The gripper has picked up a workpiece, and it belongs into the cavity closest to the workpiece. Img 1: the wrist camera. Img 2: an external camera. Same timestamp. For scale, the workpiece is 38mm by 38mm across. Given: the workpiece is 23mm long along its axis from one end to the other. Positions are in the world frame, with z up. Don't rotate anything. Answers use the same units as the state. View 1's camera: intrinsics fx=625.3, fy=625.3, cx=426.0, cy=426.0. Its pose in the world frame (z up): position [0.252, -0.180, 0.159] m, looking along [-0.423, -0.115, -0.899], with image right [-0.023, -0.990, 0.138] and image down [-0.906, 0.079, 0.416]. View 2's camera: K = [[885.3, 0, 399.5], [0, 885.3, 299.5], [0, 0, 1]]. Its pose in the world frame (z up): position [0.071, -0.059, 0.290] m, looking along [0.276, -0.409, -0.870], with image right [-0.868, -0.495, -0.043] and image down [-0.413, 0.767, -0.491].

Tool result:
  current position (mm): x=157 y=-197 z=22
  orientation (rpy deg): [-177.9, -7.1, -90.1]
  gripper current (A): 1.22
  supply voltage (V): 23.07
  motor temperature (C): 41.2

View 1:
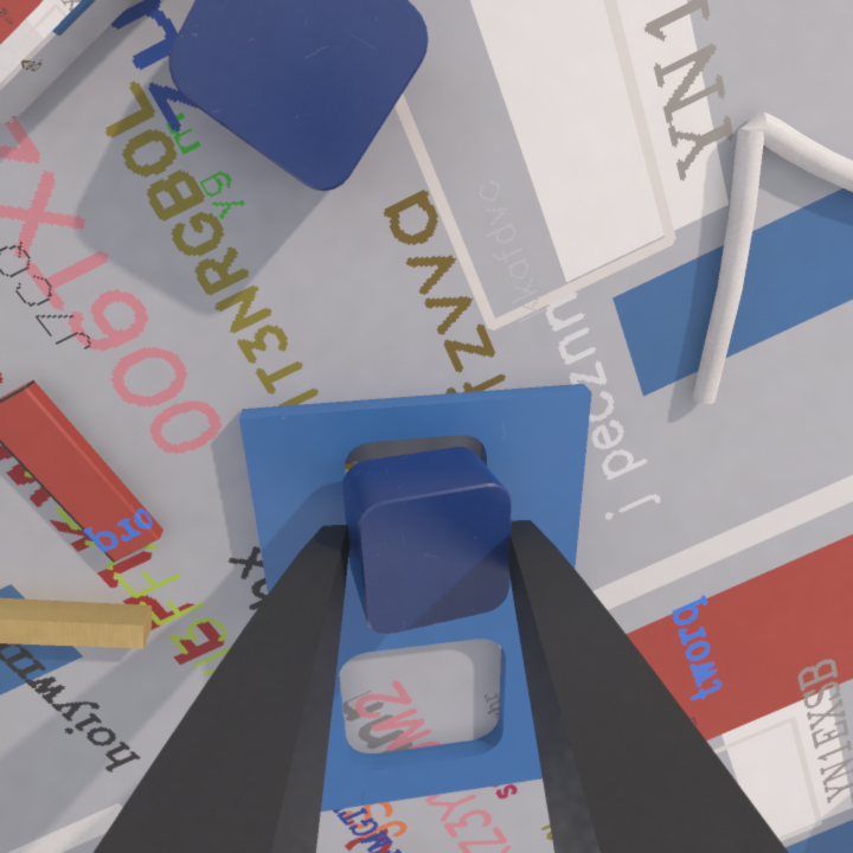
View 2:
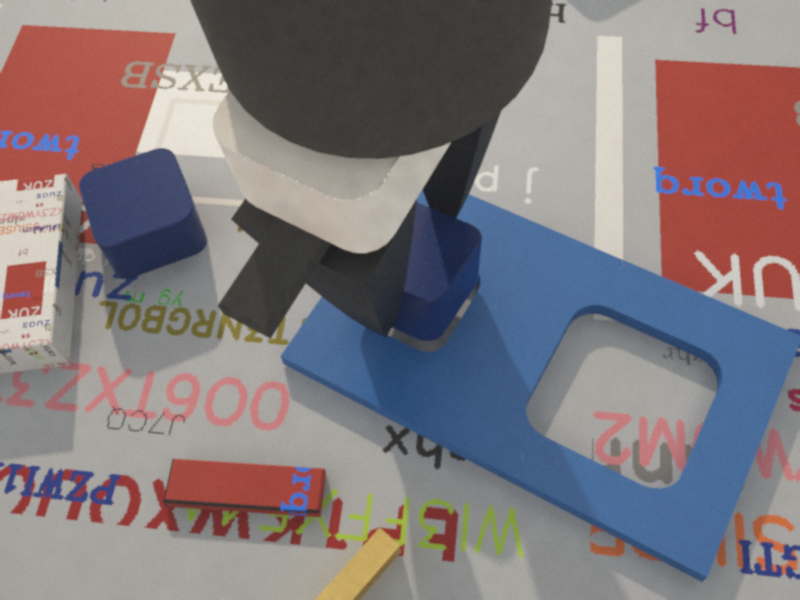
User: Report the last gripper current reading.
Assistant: 1.22 A
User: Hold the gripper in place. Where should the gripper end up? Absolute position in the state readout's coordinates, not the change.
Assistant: x=157 y=-197 z=22
